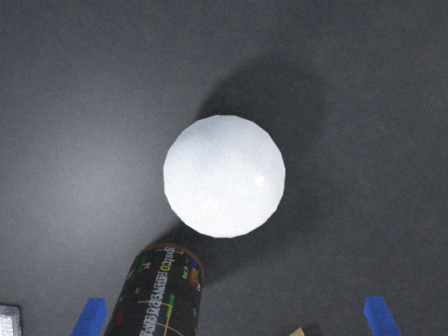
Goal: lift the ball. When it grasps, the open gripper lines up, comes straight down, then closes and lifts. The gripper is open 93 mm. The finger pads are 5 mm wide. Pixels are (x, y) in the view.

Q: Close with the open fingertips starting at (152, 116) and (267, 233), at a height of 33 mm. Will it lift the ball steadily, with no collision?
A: Yes.
